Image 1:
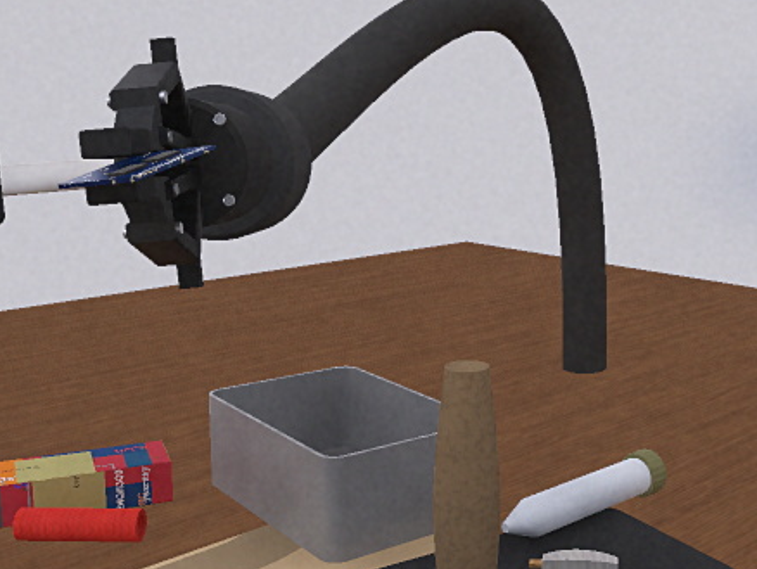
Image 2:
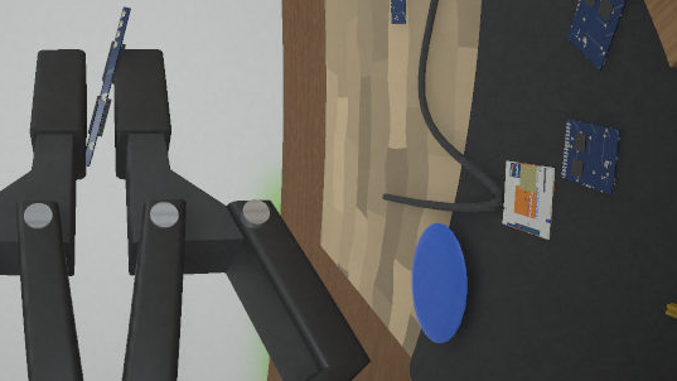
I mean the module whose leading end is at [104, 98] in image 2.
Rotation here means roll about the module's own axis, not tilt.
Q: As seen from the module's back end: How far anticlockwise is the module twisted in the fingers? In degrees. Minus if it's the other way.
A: -15
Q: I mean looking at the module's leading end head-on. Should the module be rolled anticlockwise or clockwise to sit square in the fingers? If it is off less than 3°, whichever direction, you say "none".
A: clockwise
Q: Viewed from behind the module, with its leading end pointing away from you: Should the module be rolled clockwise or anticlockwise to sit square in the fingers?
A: anticlockwise
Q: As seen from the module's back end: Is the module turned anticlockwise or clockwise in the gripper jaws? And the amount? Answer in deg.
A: clockwise, 15°
